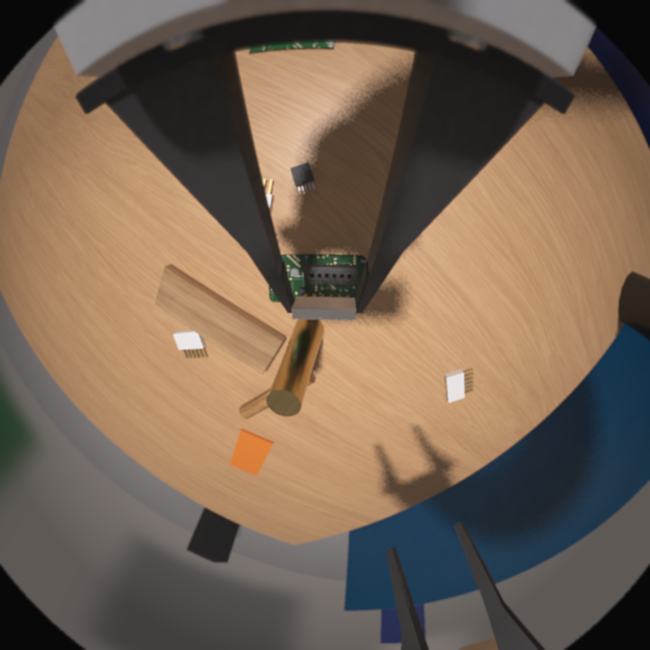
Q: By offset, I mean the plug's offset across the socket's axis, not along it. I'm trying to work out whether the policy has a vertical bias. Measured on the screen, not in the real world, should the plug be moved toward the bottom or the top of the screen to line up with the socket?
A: Top

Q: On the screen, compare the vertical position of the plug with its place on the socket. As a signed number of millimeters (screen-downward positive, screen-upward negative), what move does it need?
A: -7 mm

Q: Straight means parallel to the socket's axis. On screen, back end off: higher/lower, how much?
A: Lower, 2.1°

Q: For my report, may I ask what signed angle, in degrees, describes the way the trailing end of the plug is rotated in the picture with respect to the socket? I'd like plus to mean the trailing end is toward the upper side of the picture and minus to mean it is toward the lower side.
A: -2.1°

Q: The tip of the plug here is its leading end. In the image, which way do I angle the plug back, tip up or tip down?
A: Tip down
